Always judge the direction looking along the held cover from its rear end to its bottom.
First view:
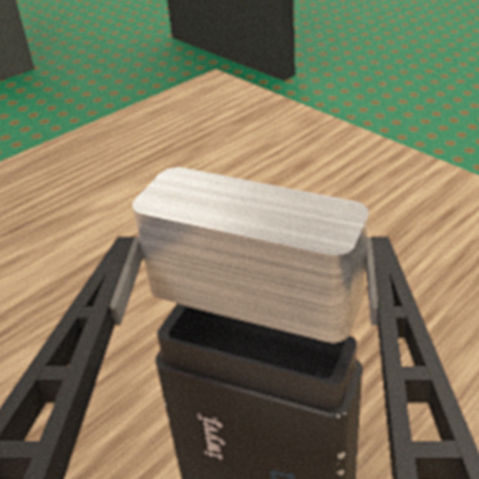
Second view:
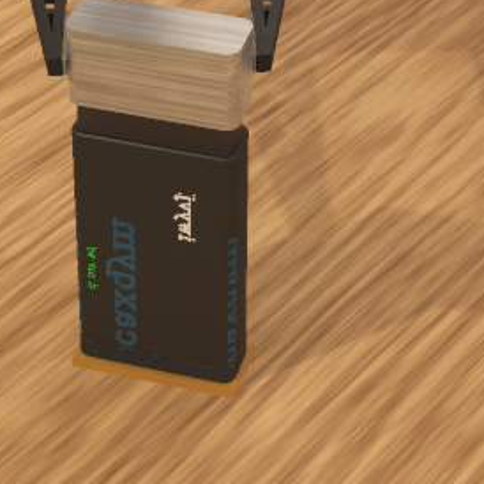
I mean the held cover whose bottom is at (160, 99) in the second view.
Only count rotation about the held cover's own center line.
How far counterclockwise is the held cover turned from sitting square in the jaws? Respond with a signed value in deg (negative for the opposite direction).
-18.5
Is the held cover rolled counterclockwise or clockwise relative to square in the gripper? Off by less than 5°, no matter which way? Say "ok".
clockwise
